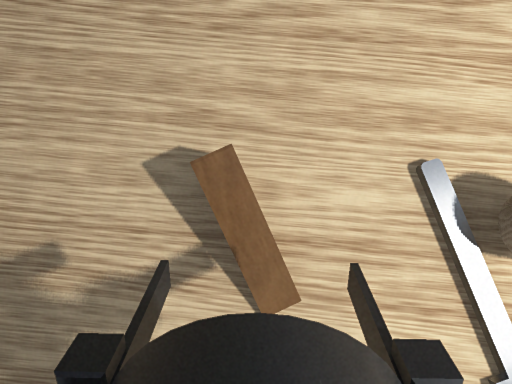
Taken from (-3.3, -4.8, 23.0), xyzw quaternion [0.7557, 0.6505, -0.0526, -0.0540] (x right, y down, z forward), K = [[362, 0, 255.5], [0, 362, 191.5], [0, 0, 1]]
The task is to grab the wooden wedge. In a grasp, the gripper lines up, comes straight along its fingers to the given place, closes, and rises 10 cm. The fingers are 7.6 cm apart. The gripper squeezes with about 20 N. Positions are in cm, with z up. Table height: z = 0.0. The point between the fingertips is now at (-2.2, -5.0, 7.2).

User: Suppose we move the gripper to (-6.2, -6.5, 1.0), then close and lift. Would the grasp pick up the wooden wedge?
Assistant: Yes.

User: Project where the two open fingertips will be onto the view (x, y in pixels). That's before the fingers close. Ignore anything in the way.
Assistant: (162, 202) and (286, 204)

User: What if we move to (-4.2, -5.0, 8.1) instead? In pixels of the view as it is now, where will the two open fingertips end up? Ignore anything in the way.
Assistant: (159, 224) and (344, 226)

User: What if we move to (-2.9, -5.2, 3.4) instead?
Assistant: (182, 253) and (324, 255)

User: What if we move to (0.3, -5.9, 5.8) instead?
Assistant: (164, 326) and (330, 329)

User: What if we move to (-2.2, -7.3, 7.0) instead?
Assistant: (119, 279) and (294, 282)
